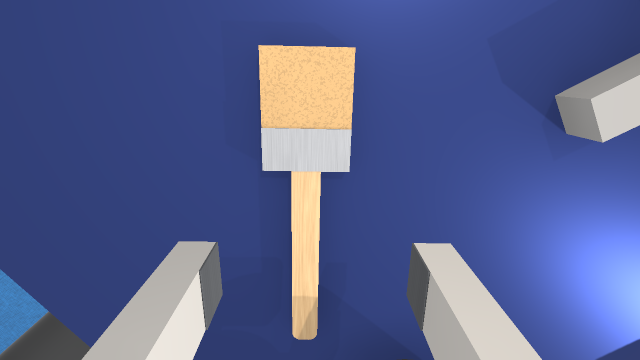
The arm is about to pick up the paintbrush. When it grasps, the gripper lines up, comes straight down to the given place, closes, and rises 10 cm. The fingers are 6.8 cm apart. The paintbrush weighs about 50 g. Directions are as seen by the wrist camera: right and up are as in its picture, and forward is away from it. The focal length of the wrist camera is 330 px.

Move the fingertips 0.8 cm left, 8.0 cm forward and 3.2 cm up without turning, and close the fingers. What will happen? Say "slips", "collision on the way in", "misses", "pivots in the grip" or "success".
misses

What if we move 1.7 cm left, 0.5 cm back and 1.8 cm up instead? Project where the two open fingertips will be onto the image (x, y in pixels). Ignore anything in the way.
(166, 220) and (363, 222)

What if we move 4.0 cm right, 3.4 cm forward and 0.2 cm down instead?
(329, 253) and (475, 254)
